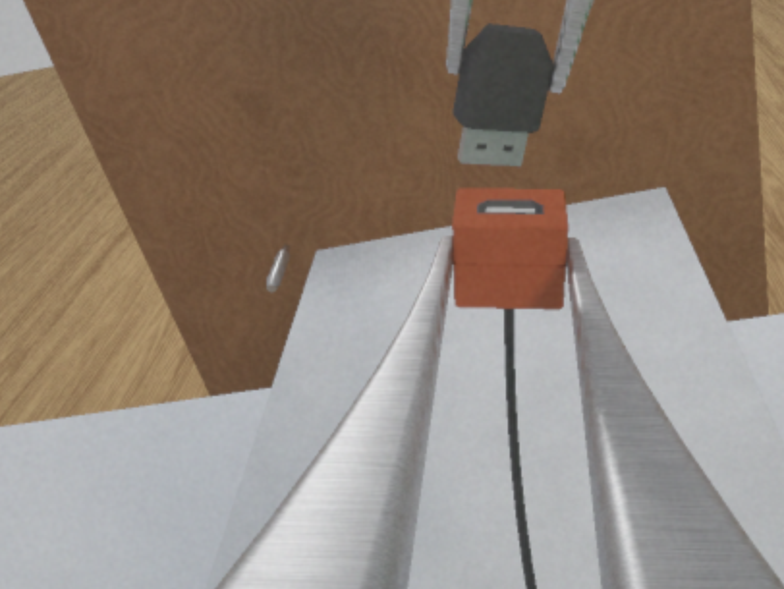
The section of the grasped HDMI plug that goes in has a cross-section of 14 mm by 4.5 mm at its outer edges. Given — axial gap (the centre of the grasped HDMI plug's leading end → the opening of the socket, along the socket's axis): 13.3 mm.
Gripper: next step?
Tilt the grasped HDMI plug's back end 10° left and 8° closer to the camera, pivoting on its tip. Roll it 19° clockwise, as seen from its back end. Move the grasped HDMI plug 5 mm right and 2 mm farther from the camera. Then slide it straight in.
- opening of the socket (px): (510, 206)
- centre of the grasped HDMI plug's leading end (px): (488, 161)
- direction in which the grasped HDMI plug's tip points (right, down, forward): [-0.19, 0.92, 0.34]
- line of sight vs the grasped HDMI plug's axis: 68°
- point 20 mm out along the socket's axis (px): (511, 129)
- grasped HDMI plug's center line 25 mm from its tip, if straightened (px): (488, 55)
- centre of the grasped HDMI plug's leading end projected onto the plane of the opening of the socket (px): (488, 212)
